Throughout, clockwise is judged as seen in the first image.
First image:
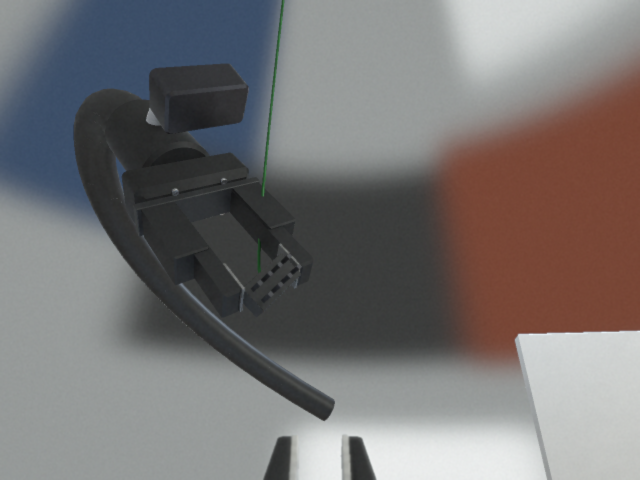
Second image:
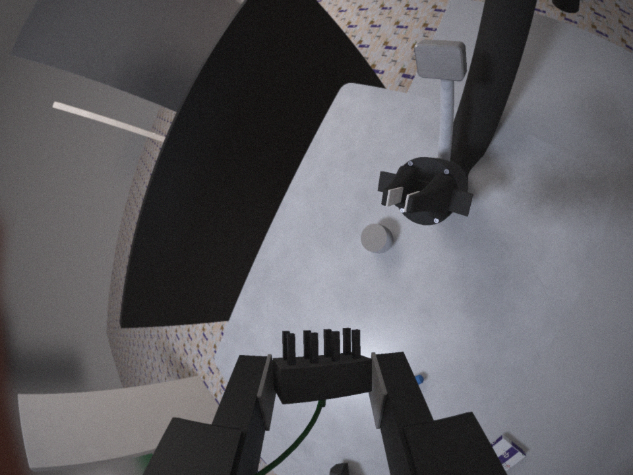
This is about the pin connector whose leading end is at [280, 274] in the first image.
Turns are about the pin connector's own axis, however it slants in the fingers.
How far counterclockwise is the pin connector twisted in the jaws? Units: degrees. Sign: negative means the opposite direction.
+19

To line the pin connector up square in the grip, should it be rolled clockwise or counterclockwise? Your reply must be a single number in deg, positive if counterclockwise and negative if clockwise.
-19
